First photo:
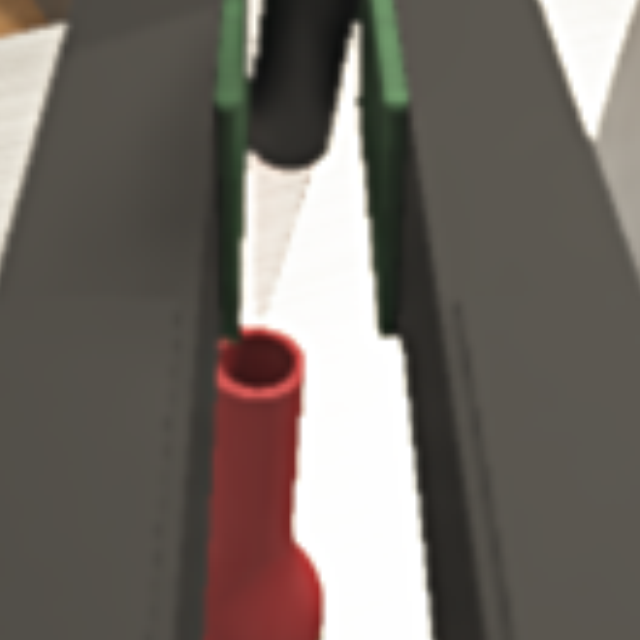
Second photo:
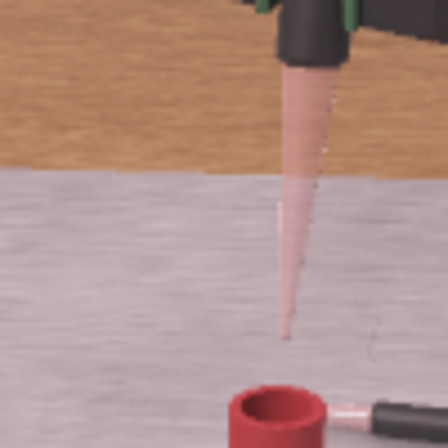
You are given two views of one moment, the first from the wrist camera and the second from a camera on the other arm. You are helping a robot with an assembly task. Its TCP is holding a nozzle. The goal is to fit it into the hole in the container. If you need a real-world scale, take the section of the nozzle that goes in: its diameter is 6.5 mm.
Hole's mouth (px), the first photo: [257, 360]
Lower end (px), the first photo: [259, 316]
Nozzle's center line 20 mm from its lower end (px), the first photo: [275, 217]
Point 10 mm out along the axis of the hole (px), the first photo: [260, 301]
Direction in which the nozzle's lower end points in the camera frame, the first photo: [-0.09, 0.67, 0.73]
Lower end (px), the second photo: [284, 338]
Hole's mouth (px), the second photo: [277, 406]
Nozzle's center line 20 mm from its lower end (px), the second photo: [300, 174]
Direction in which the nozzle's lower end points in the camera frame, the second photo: [-0.04, 0.94, 0.34]
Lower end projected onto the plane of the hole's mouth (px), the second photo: [282, 402]
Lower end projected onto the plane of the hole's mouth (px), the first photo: [257, 368]

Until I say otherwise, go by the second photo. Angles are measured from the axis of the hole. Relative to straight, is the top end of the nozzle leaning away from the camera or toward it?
It leans 13 degrees away from the camera.

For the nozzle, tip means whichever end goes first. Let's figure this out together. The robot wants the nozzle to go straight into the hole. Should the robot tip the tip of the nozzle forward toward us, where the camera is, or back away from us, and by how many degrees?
Back away from us, 13 degrees.

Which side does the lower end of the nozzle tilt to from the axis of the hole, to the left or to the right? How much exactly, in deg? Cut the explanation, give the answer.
Left, 4°

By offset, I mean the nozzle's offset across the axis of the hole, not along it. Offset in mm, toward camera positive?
-1 mm

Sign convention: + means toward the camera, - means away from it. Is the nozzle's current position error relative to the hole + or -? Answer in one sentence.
The error is -.

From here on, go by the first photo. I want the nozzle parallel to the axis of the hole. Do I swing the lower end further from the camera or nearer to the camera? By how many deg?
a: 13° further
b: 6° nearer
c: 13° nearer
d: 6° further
c
